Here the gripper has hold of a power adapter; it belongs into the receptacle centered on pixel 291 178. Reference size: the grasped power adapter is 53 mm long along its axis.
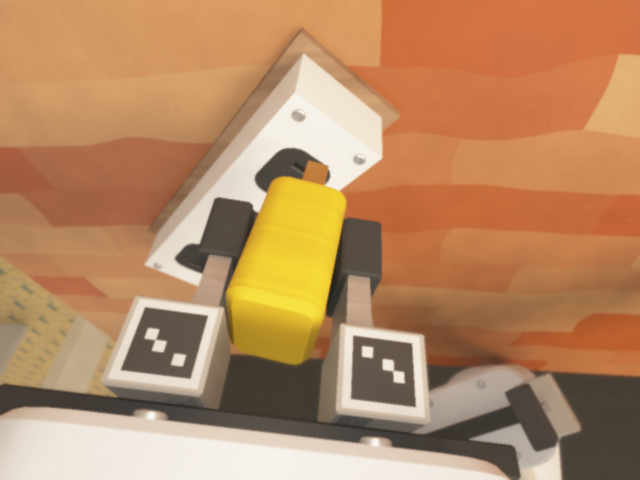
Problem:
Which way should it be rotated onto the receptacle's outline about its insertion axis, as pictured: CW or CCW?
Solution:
CW
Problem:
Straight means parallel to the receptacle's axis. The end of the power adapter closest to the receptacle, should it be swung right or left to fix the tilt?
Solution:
It should be swung left.
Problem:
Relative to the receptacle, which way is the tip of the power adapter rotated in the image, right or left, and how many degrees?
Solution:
Right, 6 degrees
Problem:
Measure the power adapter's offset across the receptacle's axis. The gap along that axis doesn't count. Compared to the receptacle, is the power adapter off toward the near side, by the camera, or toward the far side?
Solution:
Toward the near side, 20.5 mm.
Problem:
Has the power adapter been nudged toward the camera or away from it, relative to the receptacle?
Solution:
Toward it
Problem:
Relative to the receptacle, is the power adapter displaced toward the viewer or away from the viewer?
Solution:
Toward the viewer
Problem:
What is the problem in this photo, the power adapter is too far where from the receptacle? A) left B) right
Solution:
B
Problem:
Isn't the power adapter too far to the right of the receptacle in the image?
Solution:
Yes
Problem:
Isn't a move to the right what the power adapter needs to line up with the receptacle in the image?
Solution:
No
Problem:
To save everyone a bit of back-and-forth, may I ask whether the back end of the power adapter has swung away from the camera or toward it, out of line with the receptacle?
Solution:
Toward
